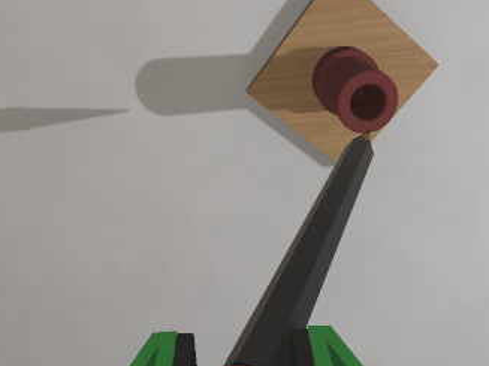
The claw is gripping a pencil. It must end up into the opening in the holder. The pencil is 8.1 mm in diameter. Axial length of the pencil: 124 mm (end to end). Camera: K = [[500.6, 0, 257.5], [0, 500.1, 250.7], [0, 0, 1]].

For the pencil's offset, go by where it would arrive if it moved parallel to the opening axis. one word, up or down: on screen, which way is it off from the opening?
down
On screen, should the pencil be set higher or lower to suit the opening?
higher
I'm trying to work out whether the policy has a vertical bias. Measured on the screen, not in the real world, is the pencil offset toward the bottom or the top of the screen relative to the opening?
Bottom
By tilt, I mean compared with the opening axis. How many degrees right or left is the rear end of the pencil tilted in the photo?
21° left.
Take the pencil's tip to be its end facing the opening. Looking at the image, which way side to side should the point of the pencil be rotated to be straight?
Left
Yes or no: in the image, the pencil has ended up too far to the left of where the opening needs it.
Yes
